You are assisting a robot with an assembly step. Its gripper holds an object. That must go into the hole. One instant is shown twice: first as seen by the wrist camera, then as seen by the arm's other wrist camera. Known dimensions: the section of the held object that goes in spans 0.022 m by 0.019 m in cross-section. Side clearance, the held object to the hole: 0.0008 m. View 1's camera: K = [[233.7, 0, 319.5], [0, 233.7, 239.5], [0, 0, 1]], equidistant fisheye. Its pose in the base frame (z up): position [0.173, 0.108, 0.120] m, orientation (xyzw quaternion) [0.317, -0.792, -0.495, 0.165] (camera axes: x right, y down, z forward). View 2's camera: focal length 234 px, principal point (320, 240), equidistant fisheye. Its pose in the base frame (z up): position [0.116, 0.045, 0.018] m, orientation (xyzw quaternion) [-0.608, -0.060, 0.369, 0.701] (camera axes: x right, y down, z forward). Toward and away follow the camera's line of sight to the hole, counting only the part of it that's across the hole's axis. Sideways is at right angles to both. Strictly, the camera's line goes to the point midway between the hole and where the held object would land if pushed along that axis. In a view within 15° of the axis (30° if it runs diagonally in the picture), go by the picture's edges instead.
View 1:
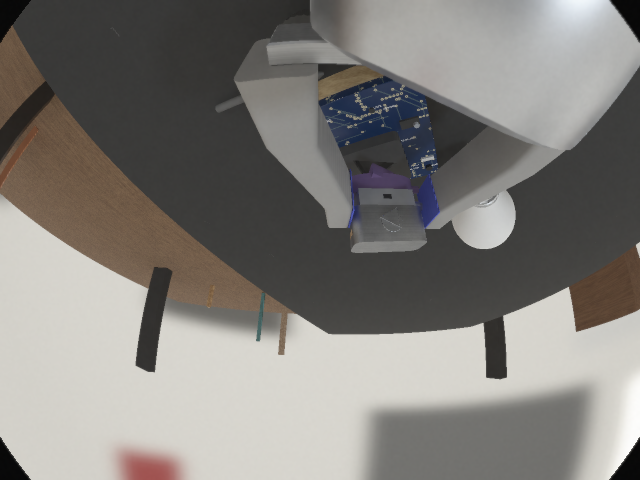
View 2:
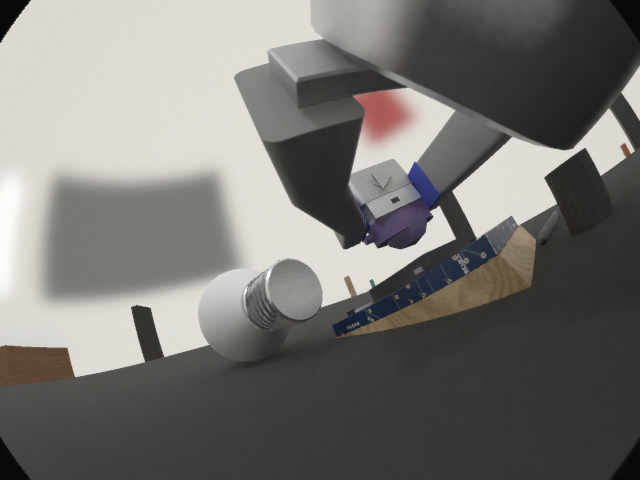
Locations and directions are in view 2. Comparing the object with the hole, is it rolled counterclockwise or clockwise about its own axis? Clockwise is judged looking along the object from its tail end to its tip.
clockwise
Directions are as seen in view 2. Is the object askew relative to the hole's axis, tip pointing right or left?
right
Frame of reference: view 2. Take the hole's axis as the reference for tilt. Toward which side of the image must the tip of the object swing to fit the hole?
Left
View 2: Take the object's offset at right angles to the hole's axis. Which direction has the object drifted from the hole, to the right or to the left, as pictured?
It has drifted to the right.
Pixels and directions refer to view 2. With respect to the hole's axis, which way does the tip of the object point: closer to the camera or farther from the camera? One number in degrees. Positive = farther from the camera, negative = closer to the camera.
-1
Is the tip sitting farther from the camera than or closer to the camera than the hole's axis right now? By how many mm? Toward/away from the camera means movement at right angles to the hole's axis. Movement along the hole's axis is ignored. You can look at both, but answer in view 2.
8.7 mm closer
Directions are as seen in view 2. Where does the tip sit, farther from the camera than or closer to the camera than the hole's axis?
closer
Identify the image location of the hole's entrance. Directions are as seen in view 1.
(372, 169)
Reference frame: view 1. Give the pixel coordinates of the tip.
(377, 171)
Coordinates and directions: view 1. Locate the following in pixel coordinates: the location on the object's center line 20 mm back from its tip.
(382, 202)
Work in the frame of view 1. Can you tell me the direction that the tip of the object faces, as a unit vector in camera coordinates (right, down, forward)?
[-0.03, -0.95, 0.32]
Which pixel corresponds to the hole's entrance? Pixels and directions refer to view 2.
(415, 264)
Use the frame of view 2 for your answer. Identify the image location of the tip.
(414, 242)
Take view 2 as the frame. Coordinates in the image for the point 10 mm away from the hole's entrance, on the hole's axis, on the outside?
(405, 248)
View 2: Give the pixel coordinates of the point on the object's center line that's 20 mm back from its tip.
(392, 210)
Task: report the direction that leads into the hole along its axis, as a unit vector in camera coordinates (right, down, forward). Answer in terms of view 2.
[0.42, 0.84, -0.35]
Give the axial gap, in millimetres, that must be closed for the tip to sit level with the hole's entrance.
8.9 mm
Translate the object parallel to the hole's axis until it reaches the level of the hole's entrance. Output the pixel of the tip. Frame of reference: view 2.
(423, 257)
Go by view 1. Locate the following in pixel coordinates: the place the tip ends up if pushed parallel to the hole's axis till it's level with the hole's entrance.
(375, 158)
